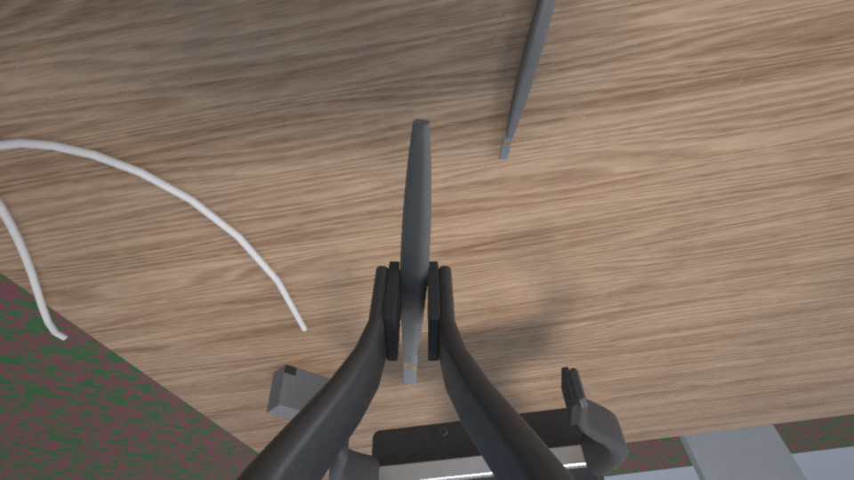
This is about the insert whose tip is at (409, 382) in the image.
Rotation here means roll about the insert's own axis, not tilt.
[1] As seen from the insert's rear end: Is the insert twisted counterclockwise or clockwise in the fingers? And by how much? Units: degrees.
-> 18.1° clockwise

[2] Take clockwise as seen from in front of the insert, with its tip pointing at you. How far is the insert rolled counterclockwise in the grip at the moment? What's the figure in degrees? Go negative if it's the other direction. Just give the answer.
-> 18.1

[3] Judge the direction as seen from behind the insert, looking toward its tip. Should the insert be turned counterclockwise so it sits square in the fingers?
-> Yes

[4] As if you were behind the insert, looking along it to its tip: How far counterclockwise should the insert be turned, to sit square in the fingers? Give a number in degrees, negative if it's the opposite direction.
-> 18.1

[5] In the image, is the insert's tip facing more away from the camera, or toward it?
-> Away
